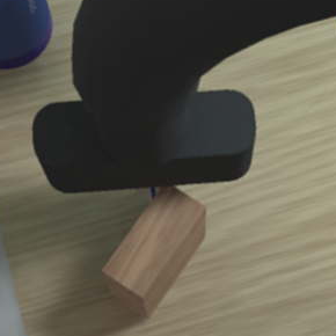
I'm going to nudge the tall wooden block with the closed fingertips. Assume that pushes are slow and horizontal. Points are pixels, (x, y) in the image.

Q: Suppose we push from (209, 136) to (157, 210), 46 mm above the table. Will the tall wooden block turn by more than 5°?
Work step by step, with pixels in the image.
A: In the image, it goes mostly down.
The center of mass is at (156, 253). Projected to the push's height, it's at (156, 248).
The push's line passes left of the center of mass.
Pushing down, left of the center of mass, turns it counterclockwise.
Answer: Yes
